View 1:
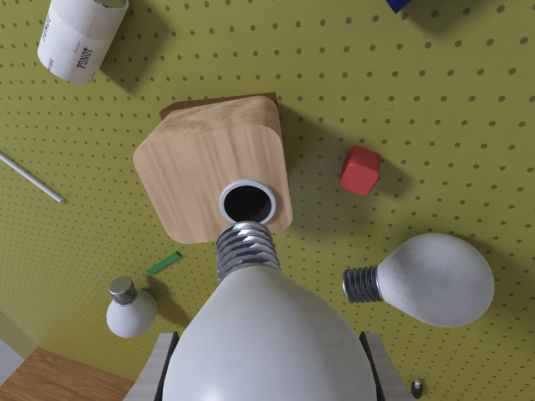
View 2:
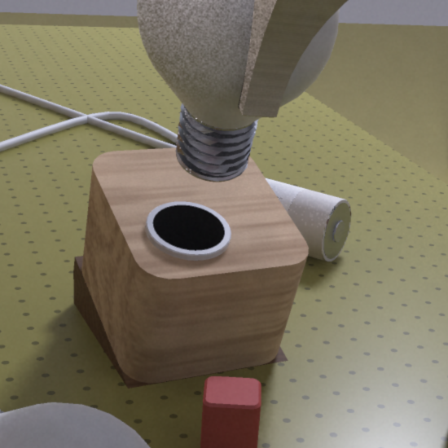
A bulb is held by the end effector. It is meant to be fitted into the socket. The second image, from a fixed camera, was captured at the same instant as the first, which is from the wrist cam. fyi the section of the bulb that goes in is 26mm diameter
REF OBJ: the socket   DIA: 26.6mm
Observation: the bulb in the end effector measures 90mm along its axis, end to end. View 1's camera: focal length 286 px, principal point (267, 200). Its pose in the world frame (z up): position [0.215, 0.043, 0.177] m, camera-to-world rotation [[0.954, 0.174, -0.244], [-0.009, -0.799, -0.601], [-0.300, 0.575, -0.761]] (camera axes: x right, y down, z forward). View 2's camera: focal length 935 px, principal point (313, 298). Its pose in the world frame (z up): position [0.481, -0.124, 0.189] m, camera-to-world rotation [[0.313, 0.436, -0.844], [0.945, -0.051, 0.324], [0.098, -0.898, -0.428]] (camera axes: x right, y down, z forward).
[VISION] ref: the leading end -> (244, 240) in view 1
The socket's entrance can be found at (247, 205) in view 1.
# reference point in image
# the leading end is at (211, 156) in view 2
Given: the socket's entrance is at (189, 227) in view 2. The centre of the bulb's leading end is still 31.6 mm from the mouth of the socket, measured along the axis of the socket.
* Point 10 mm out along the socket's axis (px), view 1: (246, 216)
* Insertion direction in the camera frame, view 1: [0.00, -0.56, 0.83]
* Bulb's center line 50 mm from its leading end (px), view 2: (233, 41)
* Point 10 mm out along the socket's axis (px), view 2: (193, 205)
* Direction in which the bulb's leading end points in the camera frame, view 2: [-0.22, 0.58, 0.78]
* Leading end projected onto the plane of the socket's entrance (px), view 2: (197, 227)
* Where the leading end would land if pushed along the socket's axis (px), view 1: (247, 201)

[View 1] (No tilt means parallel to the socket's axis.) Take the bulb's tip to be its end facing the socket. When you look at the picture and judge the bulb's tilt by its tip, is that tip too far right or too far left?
The tip is too far left.

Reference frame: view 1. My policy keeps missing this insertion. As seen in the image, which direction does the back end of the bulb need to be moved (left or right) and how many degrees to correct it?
Left, 11 degrees

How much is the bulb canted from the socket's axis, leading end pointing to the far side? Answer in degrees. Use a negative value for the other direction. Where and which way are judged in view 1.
-2

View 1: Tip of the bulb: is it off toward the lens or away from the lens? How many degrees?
Toward the lens, 2°

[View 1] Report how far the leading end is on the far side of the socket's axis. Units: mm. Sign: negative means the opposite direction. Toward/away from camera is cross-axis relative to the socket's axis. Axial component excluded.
-3.0

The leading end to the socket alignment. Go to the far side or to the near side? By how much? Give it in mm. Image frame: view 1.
Far side, 3.0 mm
